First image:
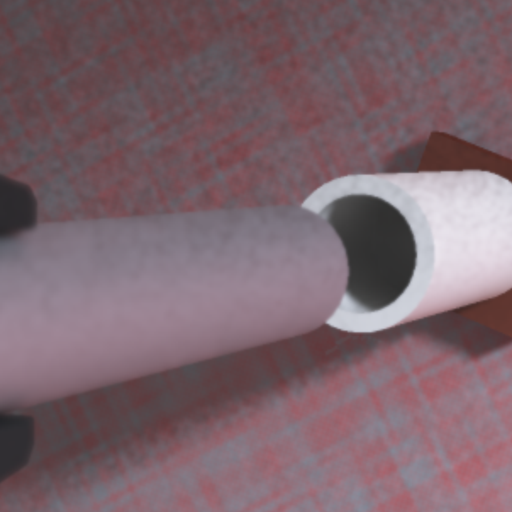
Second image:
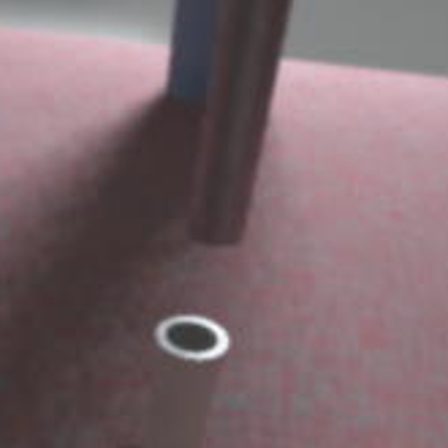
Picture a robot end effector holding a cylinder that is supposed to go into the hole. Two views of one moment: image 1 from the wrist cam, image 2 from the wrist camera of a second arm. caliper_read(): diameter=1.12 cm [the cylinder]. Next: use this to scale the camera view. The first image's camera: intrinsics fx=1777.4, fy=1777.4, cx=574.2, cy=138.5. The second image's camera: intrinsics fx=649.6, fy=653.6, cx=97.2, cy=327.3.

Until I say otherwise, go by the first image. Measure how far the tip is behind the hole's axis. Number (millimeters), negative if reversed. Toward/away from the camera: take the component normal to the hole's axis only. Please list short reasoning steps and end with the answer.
The first image: tip at (286, 270), hole at (359, 253)
The second image: tip at (215, 233), hole at (192, 336)
Let g be the gap along the axis, d the offset away from the first image's camera, and s the offset downward in the first image
s ≈ 0.4 mm
In the first image it looks 6.3 mm out along the axis: 0.35 g + 0.94 d = 6.3
In the second image it looks 20.8 mm out along the axis: 0.82 g - 0.53 d - 0.19 s = 20.8
Solving: g = 24.0 mm, d = -2.2 mm
So: -2.2
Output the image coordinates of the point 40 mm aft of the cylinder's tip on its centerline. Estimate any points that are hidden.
(38, 312)
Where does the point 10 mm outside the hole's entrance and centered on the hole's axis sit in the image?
(322, 259)
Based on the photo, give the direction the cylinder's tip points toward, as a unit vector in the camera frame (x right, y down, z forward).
[0.23, 0.01, 0.97]
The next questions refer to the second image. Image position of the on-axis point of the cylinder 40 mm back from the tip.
(255, 11)
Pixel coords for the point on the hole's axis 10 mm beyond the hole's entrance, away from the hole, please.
(198, 297)
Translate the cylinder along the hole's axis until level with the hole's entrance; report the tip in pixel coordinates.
(198, 332)
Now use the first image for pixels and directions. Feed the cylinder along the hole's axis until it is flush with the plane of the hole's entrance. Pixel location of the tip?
(381, 254)
